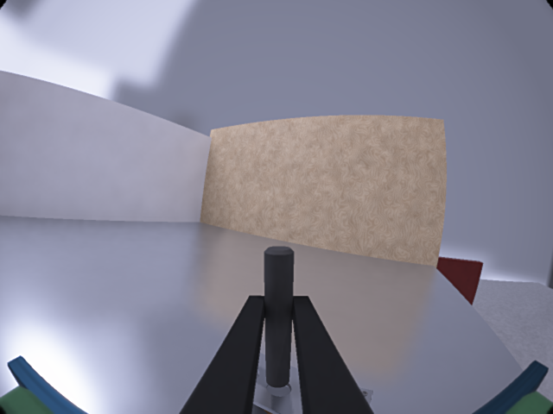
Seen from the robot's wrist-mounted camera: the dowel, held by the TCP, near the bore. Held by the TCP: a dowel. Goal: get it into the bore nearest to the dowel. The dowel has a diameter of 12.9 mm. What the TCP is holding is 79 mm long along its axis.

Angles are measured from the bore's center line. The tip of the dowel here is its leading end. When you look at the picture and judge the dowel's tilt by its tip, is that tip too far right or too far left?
The tip is too far right.

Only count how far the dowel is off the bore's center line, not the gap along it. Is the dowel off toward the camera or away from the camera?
away from the camera

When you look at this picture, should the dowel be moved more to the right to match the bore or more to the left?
right
